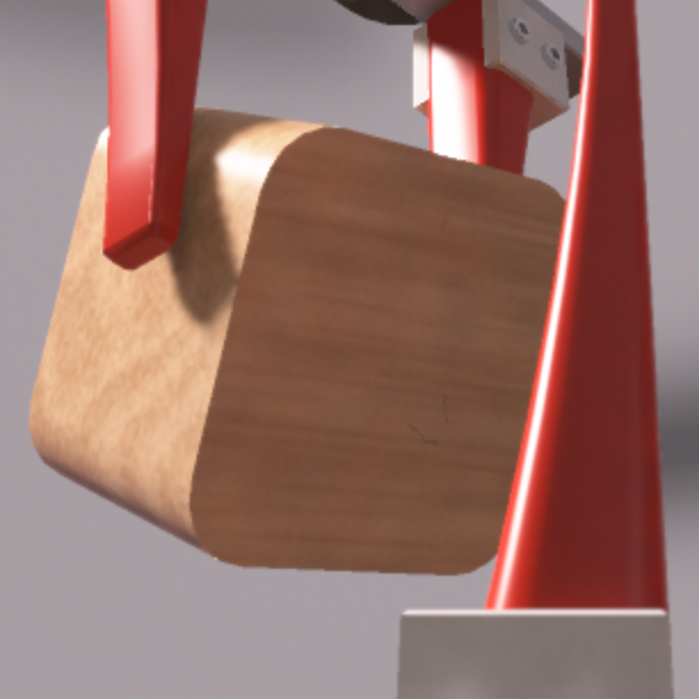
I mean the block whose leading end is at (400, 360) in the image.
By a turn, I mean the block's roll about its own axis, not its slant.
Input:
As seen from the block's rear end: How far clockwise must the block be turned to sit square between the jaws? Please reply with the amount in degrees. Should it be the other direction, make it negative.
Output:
-15
